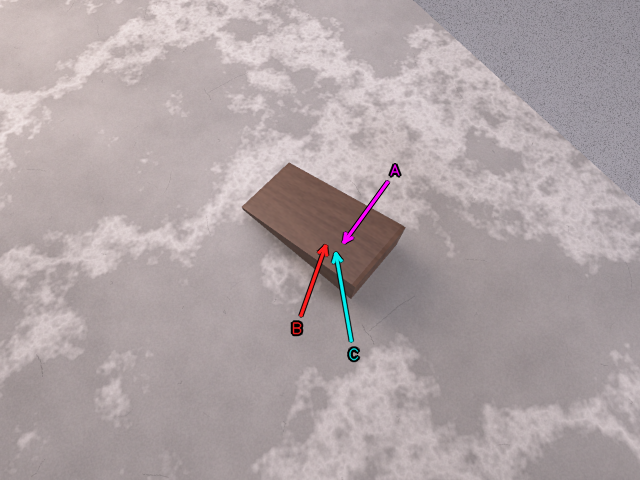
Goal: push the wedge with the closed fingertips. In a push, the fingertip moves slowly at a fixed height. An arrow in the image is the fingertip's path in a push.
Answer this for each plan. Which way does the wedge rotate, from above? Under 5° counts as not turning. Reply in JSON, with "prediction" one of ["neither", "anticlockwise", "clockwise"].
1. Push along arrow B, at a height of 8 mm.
{"prediction": "neither"}
